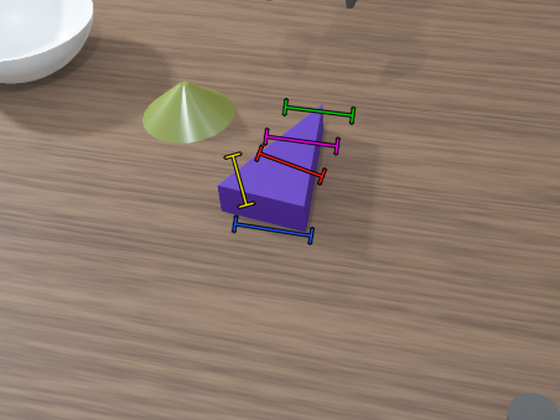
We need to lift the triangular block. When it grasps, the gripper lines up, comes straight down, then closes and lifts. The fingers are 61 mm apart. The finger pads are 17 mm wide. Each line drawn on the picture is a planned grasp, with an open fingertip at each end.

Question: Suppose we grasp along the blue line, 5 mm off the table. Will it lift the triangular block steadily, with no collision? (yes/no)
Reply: no
